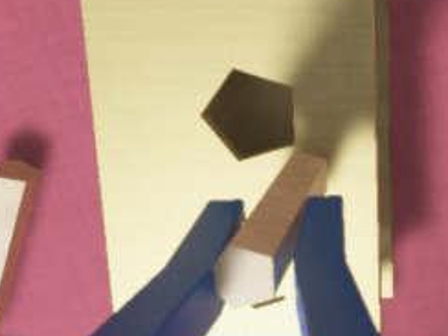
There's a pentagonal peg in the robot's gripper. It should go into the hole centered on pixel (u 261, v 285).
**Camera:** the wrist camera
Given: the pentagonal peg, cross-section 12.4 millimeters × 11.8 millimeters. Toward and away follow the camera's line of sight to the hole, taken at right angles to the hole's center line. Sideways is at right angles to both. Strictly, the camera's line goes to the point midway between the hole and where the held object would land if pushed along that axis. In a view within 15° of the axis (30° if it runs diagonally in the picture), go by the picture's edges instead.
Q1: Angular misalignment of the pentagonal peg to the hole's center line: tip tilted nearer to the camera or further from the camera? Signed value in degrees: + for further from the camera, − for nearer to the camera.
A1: 0
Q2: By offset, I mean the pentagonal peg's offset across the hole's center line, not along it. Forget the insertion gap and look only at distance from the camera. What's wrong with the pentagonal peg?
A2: Too close to the camera.
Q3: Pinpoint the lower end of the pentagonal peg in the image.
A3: (304, 175)
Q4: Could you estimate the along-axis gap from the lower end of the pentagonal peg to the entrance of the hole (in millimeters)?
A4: 0
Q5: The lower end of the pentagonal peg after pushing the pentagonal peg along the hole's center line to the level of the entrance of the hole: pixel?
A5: (304, 174)
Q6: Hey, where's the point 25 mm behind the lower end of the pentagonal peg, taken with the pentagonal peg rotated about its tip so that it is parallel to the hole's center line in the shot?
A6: (277, 219)
